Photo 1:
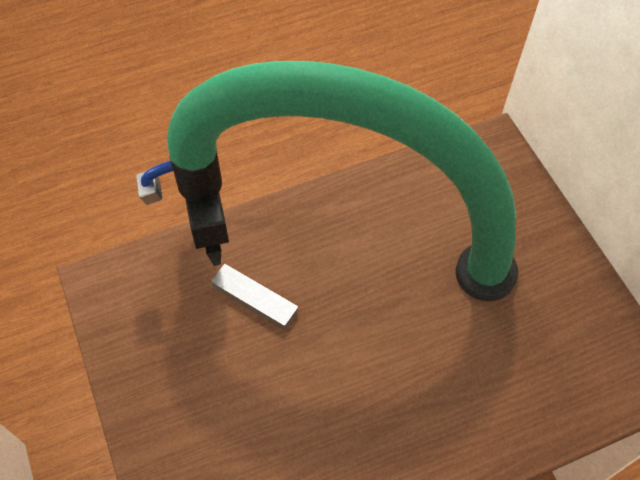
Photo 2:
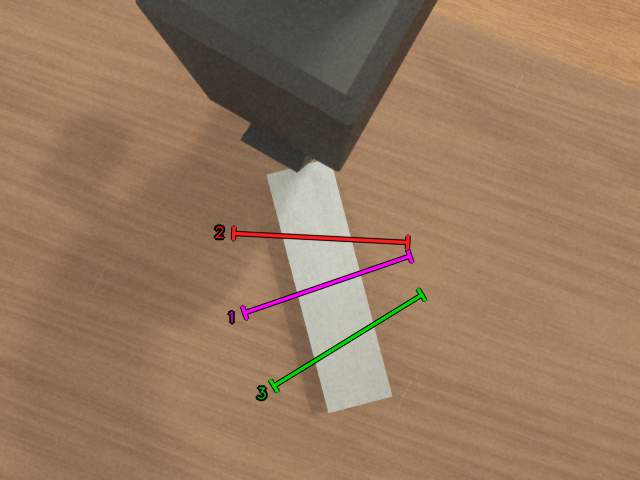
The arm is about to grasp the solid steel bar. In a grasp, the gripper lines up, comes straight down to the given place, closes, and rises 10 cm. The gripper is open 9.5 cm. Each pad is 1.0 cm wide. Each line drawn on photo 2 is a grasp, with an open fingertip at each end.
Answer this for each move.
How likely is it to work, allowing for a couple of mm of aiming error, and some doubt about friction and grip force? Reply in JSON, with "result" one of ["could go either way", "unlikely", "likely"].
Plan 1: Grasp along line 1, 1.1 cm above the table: {"result": "likely"}
